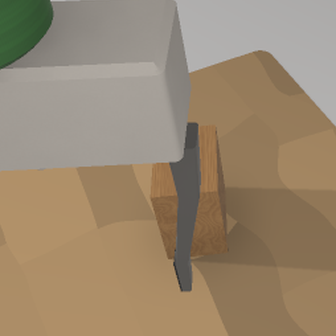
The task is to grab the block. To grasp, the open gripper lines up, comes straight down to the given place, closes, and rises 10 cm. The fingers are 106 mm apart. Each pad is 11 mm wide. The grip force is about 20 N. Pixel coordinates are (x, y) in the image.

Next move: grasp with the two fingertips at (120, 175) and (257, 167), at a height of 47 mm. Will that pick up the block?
Yes.
